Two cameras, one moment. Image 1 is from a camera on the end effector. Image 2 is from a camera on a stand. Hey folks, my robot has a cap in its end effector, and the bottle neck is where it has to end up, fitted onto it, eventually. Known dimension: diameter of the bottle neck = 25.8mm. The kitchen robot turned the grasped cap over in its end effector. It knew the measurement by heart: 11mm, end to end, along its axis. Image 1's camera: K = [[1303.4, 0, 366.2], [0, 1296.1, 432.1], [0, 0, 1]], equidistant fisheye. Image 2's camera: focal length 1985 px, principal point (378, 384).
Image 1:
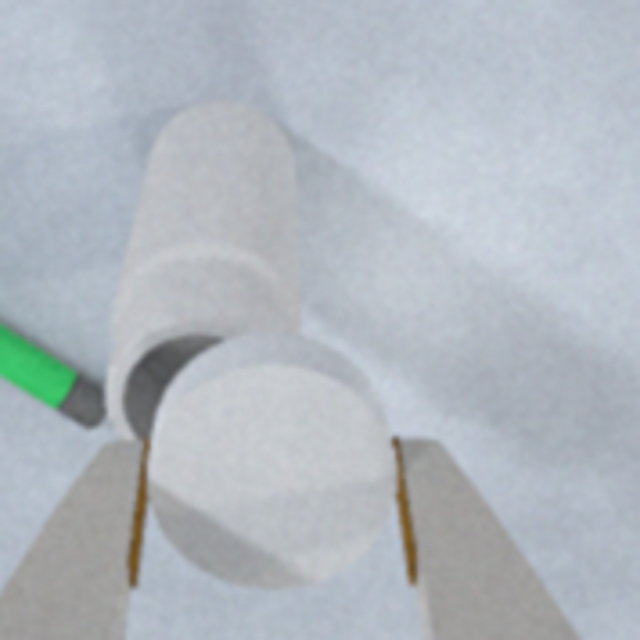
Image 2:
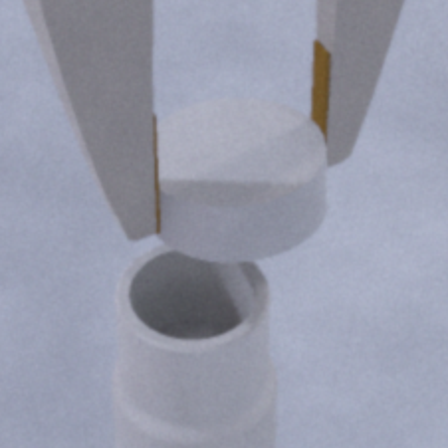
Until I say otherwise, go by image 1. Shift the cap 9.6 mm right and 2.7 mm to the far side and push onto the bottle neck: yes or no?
No. That move goes the wrong way. Tilt the cap's back end 8° to the far side, pivoting on its leading end. Move the cap 9.6 mm left and 2.7 mm to the far side. Then guide it straight on.
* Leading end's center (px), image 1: (271, 442)
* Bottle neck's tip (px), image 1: (199, 403)
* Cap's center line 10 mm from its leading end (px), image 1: (272, 477)
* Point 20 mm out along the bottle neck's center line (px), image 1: (192, 486)
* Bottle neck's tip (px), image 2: (192, 293)
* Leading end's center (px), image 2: (237, 206)
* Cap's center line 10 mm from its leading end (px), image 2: (233, 156)
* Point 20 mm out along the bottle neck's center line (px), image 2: (190, 206)
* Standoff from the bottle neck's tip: 13.6 mm
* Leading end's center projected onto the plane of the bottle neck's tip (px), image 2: (237, 264)
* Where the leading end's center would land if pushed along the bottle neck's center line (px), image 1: (271, 388)
